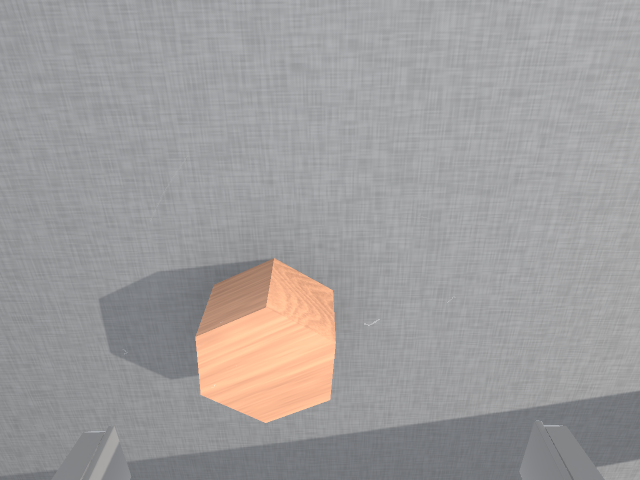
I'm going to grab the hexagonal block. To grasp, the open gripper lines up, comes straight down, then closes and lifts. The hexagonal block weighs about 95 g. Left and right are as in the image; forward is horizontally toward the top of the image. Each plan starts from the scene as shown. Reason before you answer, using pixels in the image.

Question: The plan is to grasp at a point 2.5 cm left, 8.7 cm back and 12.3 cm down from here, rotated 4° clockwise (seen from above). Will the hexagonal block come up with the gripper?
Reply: Open fingertips: (198, 347) and (347, 354)
Their height above the table: 2.6 cm
Way in: clear.
The fingers overlap it by 1.7 cm from their tips.
Width at the pads: 6.4 cm
Once gripped, the pads press on it head-on.
Weight: about 95 g
Center of mass: (269, 340), 0.4 cm horizontally from the middle of where it's gripped
The pads can hold that.
Answer: Yes.

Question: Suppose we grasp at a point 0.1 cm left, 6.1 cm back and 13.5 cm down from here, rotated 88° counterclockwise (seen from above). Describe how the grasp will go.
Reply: Open fingertips: (318, 354) and (321, 230)
Their height above the table: 1.4 cm
Way in: a finger hits the hexagonal block at (330, 395).
Answer: A finger hits the hexagonal block on the way in.

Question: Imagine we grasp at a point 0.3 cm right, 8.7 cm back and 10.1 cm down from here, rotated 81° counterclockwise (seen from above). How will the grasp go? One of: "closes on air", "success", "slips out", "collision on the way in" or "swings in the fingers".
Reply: Open fingertips: (316, 436) and (341, 318)
Their height above the table: 4.8 cm
Way in: clear.
Between the pads: nothing. They close 0.5 cm short of it.
Answer: closes on air

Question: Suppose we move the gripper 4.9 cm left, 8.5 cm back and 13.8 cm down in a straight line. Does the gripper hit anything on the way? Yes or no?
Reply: Path of the gripper's tip: (324, 448) to (231, 330)
Height above the table: 14.8 cm to 1.1 cm
After 13.0 cm, a finger hits the hexagonal block at (325, 337).
Answer: Yes

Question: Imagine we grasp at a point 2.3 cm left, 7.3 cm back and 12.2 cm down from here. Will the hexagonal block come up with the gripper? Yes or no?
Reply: Open fingertips: (197, 332) and (351, 330)
Their height above the table: 2.7 cm
Way in: clear.
The fingers overlap it by 1.6 cm from their tips.
Width at the pads: 6.6 cm
Once gripped, the pads press on it head-on.
Weight: about 95 g
Center of mass: (269, 340), 1.0 cm horizontally from the middle of where it's gripped
The pads can hold that.
Answer: Yes

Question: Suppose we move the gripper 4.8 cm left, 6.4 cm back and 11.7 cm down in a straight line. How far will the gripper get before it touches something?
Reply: Path of the gripper's tip: (324, 448) to (221, 323)
Height above the table: 14.8 cm to 3.2 cm
After 13.0 cm, a finger hits the hexagonal block at (312, 330).
Answer: About 13.0 cm
